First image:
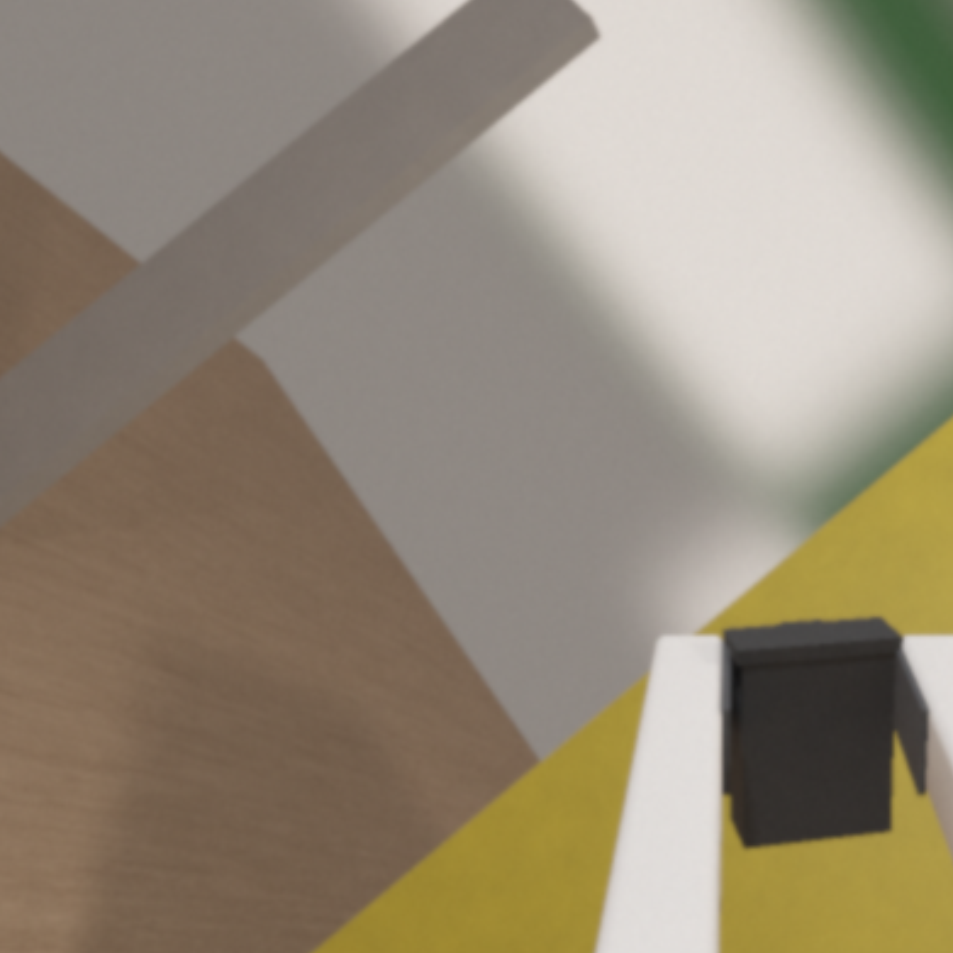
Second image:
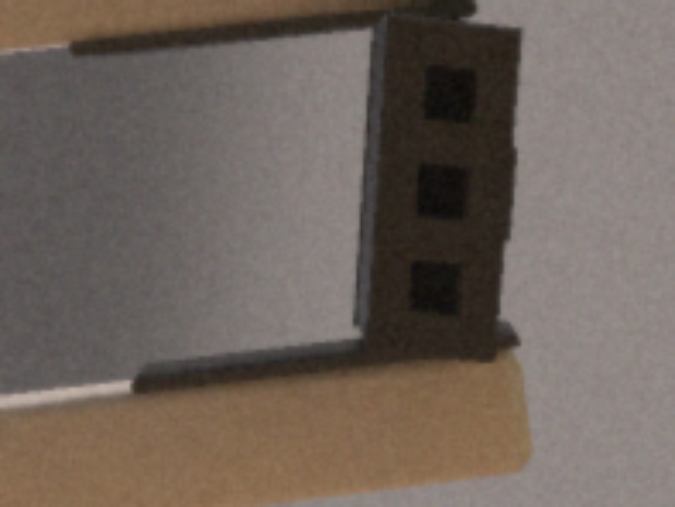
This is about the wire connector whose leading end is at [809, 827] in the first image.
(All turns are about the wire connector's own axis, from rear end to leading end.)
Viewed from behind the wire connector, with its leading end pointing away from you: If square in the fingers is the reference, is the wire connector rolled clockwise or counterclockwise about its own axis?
Counterclockwise
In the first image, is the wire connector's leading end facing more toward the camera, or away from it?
Away
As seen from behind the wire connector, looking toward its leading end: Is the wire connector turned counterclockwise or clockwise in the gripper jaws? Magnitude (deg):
Counterclockwise, 12°
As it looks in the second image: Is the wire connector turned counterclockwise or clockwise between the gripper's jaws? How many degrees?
Clockwise, 12°
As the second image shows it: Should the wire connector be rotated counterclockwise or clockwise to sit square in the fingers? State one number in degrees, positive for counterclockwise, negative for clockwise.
12
